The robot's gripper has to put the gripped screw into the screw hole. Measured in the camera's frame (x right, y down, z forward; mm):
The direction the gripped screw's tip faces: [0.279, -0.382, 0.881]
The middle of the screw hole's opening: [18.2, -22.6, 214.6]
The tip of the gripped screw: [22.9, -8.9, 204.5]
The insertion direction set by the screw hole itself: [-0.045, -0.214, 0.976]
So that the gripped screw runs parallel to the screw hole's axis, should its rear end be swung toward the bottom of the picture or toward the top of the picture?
up

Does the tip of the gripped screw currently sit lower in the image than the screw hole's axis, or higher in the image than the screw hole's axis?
lower

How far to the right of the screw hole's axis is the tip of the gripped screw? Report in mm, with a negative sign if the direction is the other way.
+4.1

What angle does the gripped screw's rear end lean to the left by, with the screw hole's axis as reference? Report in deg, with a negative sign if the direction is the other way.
+19
